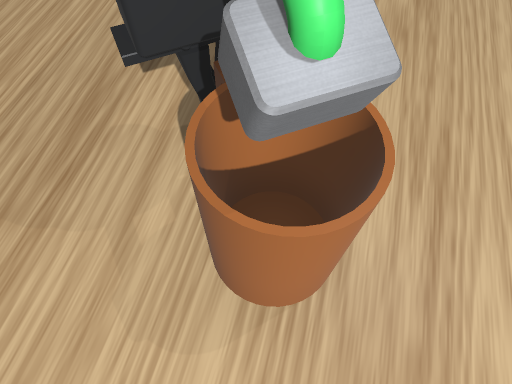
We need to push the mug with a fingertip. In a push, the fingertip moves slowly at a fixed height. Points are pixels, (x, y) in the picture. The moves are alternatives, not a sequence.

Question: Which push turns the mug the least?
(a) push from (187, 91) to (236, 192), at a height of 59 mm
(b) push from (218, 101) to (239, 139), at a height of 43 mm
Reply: (b)
